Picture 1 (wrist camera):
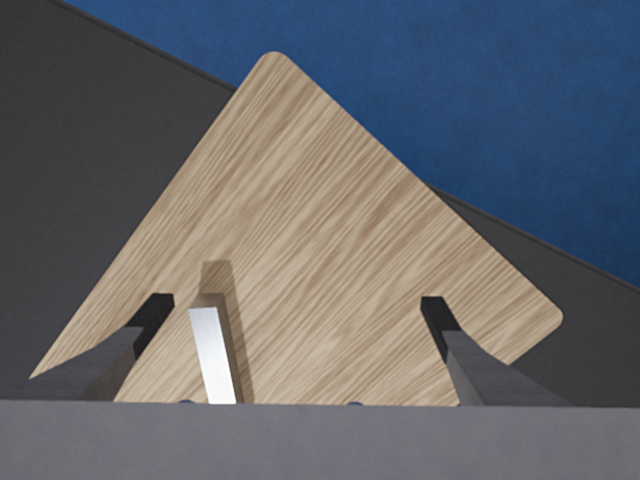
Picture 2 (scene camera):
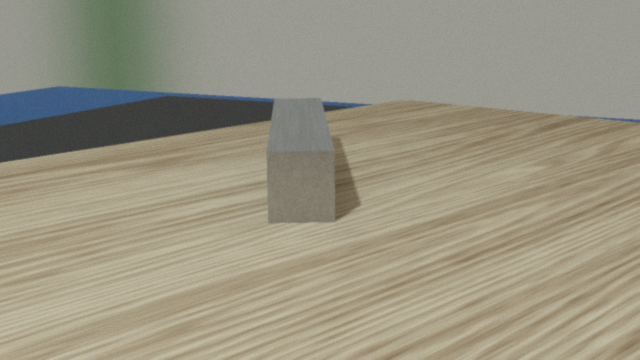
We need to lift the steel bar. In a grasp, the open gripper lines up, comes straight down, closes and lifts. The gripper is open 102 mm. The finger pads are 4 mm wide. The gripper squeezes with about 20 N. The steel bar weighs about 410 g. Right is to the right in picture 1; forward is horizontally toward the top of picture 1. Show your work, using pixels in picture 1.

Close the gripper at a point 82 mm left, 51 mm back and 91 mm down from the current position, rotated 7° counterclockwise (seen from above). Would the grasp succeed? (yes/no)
Open fingertips: [118, 305] and [261, 291]
Their height above the table: 19 mm
Way in: clear.
Between the pads: nothing. They close 5 mm to the side of it.
Answer: no
